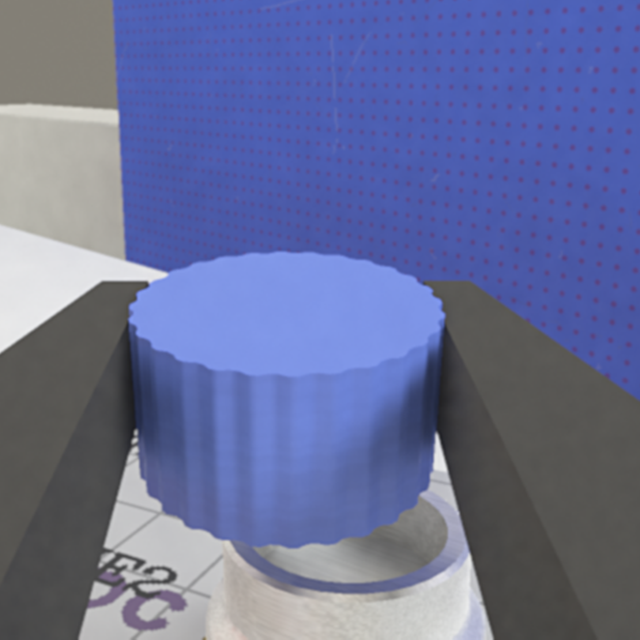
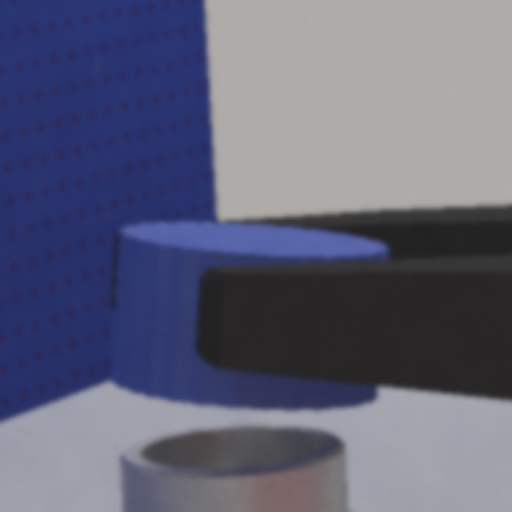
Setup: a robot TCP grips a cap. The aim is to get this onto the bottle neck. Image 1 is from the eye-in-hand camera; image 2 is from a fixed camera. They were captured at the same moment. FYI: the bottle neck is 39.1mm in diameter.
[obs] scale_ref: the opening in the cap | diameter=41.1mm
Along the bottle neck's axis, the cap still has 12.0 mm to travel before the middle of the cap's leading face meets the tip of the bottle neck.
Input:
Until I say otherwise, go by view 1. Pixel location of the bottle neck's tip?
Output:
(345, 524)
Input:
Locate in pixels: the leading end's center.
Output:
(286, 454)
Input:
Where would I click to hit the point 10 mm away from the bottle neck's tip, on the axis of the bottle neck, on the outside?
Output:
(346, 466)
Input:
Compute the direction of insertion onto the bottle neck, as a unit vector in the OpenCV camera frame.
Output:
[0.00, 0.97, 0.23]
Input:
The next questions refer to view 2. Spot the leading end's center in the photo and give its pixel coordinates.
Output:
(244, 388)
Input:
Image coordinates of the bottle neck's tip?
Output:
(232, 447)
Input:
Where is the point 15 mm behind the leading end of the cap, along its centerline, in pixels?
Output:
(250, 300)
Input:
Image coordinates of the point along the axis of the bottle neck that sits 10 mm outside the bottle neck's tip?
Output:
(229, 390)
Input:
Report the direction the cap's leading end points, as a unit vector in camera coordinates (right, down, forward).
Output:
[-0.07, 0.99, 0.14]
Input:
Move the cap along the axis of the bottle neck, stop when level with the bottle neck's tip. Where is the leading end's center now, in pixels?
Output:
(248, 457)
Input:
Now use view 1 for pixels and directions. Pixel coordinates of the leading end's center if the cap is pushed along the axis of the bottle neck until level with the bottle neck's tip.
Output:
(286, 523)
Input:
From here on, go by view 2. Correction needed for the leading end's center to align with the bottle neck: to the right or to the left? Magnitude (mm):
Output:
2.6 mm left
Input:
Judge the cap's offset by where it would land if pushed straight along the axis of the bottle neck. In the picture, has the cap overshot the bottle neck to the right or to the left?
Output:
It has overshot to the right.
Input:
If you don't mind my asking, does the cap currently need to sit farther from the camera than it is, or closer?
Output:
farther
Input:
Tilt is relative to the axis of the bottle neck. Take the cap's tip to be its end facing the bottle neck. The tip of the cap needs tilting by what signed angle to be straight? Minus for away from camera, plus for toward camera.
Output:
-2.4°
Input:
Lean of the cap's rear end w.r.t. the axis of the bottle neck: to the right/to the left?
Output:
Right
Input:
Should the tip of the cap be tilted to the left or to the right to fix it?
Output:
The tip should be tilted to the right.
